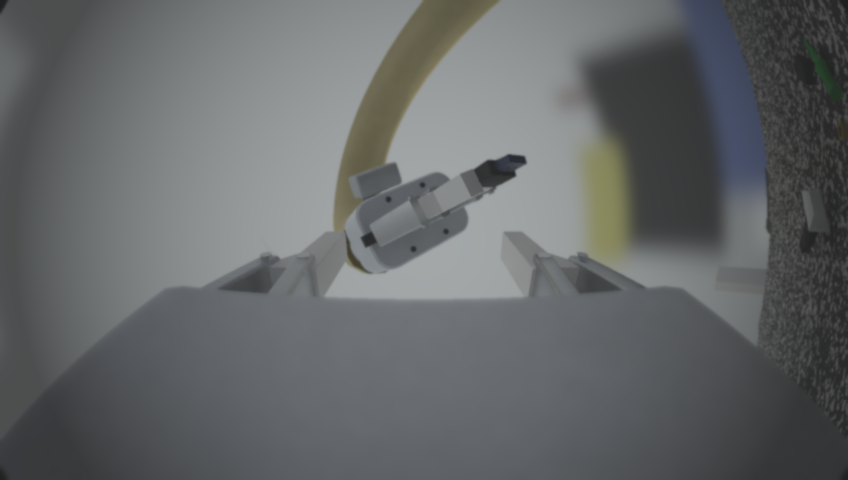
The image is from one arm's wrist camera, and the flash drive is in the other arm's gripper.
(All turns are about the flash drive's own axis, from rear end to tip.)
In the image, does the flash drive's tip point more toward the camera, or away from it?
toward
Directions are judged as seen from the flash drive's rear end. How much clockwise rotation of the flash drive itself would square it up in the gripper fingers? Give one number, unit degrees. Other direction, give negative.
20
